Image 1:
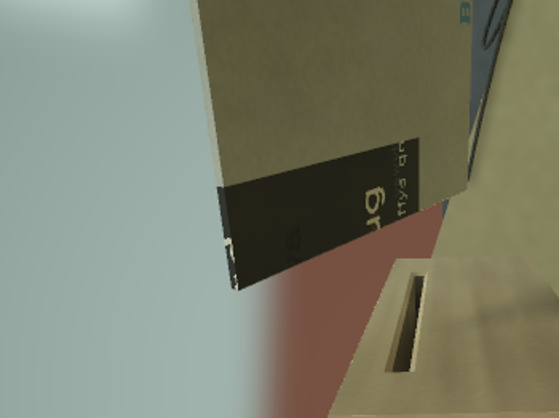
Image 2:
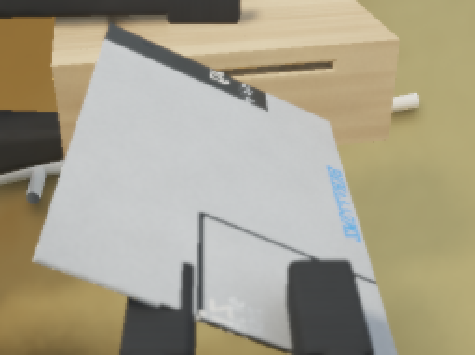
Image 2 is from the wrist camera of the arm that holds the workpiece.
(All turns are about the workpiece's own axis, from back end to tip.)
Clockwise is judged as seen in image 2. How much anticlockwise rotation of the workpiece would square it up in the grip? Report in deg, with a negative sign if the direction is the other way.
+27
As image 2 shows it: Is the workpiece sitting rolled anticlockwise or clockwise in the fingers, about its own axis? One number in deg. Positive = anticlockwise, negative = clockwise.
-27
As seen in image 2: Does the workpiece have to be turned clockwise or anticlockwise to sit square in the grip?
Anticlockwise
